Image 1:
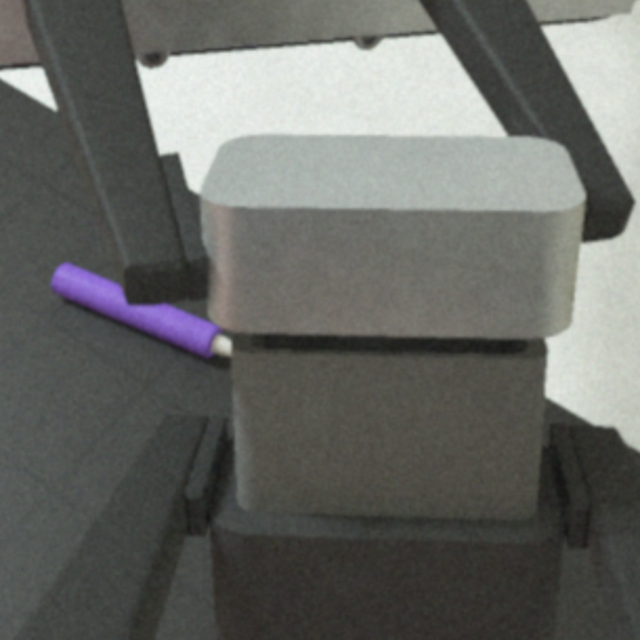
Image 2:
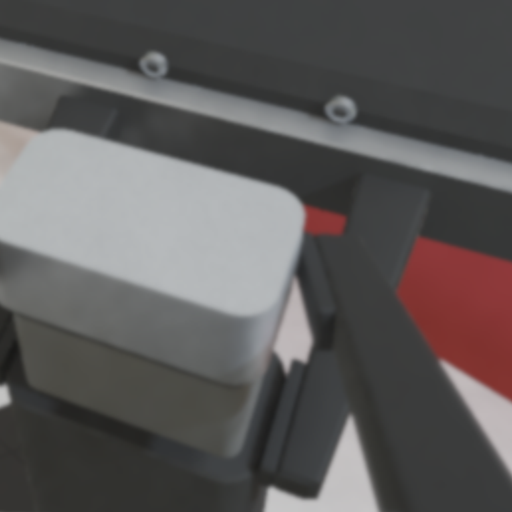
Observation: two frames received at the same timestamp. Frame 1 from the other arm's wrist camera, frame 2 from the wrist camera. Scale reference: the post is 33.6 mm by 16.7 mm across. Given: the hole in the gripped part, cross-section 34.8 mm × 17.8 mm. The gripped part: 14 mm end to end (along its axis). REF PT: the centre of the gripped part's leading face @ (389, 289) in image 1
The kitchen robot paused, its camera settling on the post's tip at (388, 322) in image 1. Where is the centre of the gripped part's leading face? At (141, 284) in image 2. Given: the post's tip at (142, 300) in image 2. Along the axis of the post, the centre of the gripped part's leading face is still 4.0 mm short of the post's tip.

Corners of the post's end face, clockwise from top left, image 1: (248, 290), (531, 295), (551, 360), (227, 352)
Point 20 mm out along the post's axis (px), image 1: (391, 147)
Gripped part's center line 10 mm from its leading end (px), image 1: (390, 205)
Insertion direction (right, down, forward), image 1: [0.00, 0.94, 0.35]
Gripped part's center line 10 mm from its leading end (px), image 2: (142, 234)
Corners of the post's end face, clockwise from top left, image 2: (55, 220), (277, 288), (243, 394), (6, 312)
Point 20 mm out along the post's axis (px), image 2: (138, 210)
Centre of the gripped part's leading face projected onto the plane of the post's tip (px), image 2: (142, 300)
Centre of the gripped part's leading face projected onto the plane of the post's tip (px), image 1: (388, 322)

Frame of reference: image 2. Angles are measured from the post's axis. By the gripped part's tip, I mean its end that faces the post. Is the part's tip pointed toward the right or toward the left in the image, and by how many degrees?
Toward the left, 2°

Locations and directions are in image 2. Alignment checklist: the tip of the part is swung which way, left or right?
left

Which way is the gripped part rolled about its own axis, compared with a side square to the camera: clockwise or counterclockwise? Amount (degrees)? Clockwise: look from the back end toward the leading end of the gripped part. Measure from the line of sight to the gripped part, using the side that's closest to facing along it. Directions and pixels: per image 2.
20° clockwise

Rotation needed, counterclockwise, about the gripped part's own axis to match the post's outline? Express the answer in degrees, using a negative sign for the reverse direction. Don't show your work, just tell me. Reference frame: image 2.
0

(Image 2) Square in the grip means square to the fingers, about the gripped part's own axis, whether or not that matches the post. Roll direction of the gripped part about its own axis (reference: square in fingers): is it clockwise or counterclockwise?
Clockwise

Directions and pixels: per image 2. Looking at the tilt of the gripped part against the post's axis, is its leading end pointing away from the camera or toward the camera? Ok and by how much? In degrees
4° toward
